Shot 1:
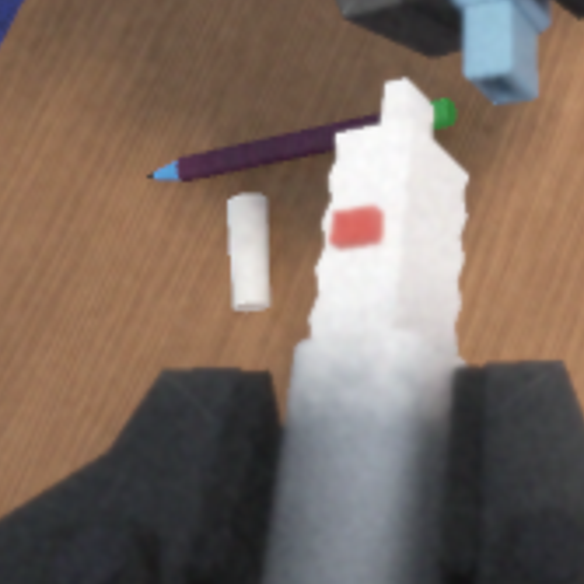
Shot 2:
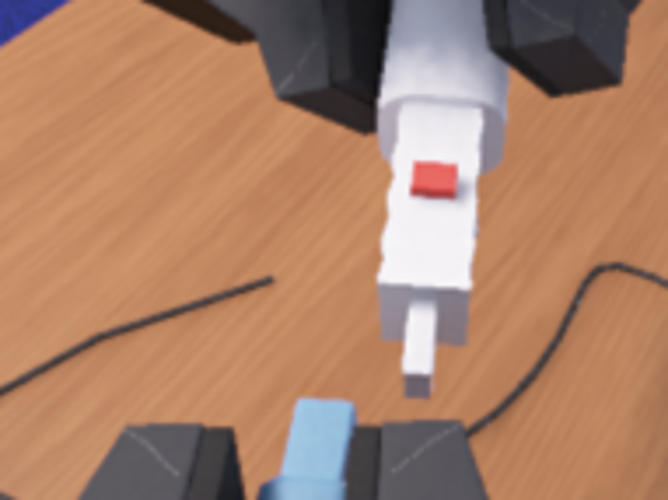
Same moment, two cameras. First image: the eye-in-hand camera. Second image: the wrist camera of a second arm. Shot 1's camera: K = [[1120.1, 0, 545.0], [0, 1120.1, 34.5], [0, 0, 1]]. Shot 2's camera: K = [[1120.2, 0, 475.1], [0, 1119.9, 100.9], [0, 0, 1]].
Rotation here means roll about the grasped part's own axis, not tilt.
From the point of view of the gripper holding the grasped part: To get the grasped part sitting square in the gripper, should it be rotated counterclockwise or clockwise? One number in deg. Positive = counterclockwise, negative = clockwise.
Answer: -22
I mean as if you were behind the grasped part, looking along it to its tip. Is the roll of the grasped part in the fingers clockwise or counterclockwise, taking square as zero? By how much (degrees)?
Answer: counterclockwise, 22°
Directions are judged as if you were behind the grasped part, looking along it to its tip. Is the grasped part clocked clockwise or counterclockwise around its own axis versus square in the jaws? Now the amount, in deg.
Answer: counterclockwise, 22°
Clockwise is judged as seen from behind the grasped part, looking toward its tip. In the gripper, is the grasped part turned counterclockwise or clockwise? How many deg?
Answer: counterclockwise, 22°
